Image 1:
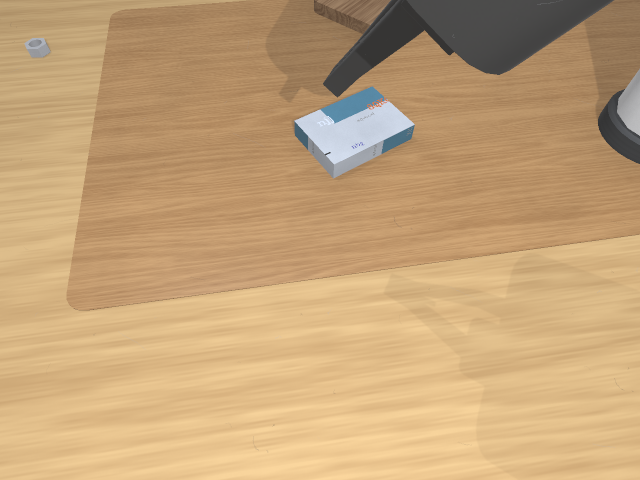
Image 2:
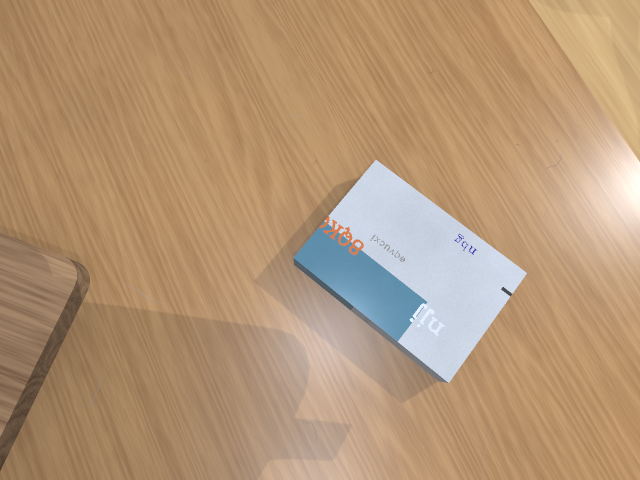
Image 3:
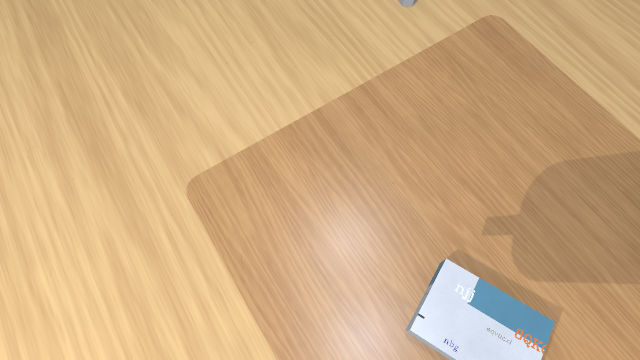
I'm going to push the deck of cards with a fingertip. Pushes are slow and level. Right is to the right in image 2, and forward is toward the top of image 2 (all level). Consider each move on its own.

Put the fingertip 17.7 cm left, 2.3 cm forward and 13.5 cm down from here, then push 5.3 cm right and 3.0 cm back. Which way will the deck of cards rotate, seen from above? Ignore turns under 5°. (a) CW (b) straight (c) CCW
b

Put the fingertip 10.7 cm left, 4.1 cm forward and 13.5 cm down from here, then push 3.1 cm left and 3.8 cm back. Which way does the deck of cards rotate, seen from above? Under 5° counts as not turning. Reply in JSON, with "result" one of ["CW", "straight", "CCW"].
{"result": "CCW"}

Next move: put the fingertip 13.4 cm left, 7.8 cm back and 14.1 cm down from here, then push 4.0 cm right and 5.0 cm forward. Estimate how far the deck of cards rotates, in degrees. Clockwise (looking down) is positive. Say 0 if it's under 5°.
-41

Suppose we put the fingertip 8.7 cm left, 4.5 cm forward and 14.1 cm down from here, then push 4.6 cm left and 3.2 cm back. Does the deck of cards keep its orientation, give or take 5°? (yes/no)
no

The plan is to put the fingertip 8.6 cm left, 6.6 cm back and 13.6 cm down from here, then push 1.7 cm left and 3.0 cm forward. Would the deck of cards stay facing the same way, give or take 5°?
Yes

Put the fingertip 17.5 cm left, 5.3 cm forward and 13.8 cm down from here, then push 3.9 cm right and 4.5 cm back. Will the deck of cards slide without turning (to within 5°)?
Yes
